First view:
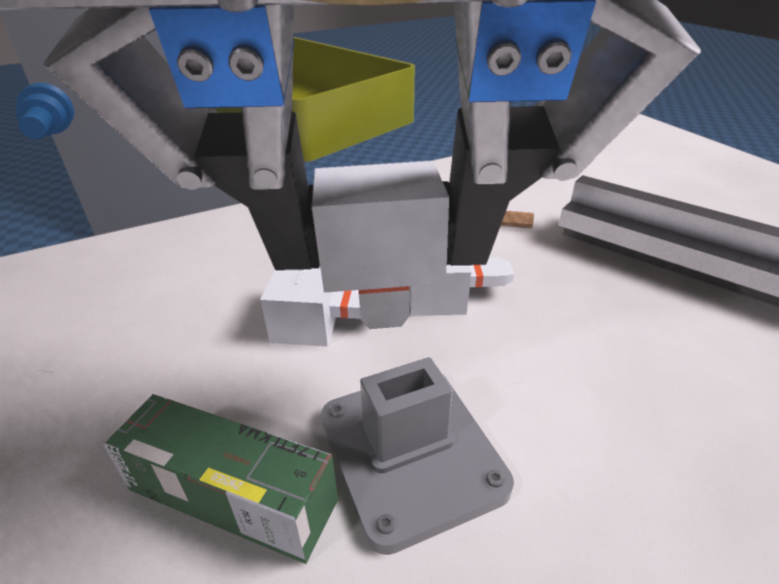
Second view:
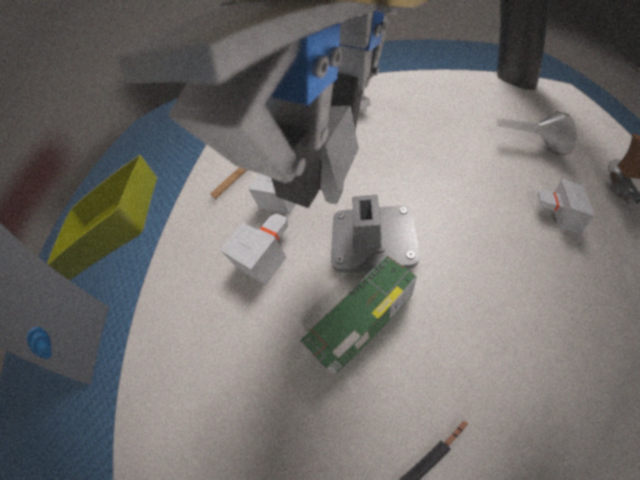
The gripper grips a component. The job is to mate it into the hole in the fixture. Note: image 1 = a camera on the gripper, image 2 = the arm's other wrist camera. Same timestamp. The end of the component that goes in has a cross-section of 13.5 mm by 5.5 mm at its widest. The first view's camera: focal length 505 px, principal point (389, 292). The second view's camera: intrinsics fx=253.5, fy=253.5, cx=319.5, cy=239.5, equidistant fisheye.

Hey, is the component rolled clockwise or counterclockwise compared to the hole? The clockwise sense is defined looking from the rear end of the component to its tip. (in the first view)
Clockwise
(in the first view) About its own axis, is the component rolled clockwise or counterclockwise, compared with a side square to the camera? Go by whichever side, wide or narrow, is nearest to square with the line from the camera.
Counterclockwise
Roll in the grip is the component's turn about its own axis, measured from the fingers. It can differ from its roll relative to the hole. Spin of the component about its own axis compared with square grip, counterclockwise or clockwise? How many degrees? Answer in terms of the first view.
3.2° counterclockwise
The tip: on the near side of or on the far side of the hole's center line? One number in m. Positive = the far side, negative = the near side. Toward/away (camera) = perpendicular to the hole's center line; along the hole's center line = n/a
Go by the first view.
+0.0126
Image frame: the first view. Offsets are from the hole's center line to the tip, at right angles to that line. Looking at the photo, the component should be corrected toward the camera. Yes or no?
Yes
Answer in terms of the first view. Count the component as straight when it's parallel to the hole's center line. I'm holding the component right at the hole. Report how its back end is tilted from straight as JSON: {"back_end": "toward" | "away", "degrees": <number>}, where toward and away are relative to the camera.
{"back_end": "away", "degrees": 1.7}
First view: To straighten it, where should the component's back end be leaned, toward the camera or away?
It should be leaned toward the camera.
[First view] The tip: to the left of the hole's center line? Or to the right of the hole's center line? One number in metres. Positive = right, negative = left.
-0.0057
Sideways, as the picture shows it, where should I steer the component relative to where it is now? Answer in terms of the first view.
Further right
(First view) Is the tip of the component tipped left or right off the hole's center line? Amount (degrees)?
1.4° right
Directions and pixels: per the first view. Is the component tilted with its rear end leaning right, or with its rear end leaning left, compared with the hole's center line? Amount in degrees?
1.4° left
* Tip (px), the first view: (385, 323)
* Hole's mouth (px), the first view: (405, 383)
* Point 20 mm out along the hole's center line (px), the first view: (406, 330)
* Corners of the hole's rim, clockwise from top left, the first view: (376, 383), (424, 368), (434, 384), (386, 400)
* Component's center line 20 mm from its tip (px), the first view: (382, 265)
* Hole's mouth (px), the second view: (365, 209)
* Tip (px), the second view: (336, 197)
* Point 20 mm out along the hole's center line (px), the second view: (362, 181)
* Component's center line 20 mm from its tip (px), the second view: (327, 167)
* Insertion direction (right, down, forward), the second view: [0.22, 0.57, 0.79]
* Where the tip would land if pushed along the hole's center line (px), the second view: (340, 212)
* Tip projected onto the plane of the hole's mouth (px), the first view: (385, 352)
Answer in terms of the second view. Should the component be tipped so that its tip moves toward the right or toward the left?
Its tip should move toward the left.
